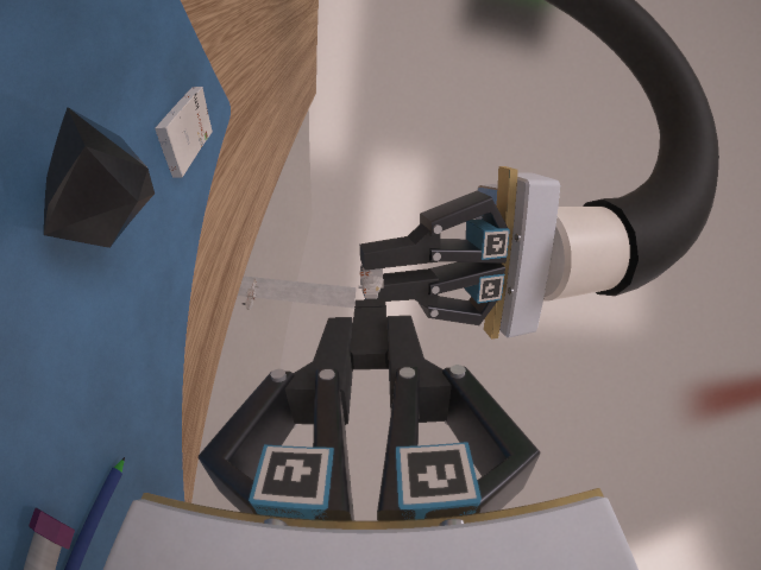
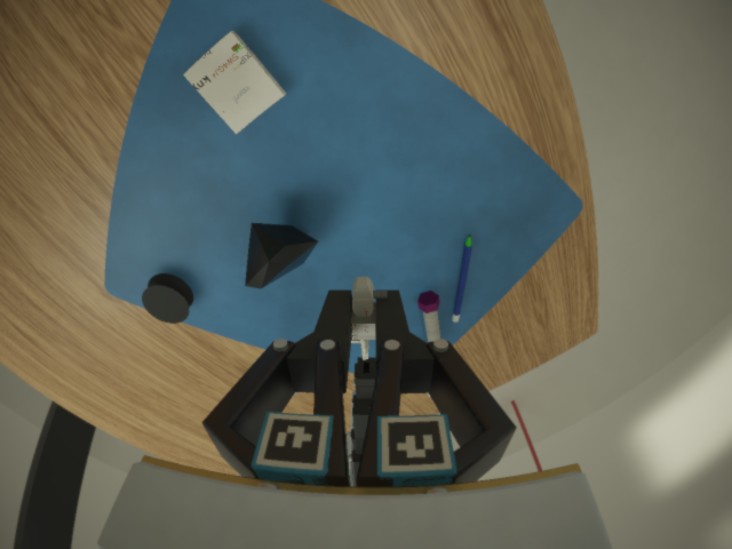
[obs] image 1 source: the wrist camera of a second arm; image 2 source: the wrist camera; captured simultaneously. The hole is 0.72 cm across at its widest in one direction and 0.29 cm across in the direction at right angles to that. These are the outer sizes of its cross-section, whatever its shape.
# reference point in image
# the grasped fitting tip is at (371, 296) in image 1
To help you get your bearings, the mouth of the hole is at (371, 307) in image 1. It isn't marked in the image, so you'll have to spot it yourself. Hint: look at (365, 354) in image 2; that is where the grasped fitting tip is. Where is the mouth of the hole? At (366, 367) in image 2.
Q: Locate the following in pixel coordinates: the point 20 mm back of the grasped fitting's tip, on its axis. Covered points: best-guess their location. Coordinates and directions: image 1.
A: (371, 278)
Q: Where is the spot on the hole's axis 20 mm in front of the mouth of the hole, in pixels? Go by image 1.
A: (371, 287)
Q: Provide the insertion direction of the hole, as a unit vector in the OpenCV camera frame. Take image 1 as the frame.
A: [0.01, 0.44, -0.90]
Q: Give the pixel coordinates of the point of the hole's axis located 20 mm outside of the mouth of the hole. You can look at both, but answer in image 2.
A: (365, 342)
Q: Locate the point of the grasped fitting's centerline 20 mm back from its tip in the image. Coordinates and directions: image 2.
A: (364, 326)
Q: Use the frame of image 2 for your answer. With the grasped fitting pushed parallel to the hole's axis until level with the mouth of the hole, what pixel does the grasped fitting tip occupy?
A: (366, 367)
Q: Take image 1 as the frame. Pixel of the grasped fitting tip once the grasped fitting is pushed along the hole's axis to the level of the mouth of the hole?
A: (370, 307)
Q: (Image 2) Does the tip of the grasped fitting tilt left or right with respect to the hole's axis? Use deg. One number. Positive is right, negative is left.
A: 0
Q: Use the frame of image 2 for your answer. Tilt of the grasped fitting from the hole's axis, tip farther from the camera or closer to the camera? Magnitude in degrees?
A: 0°
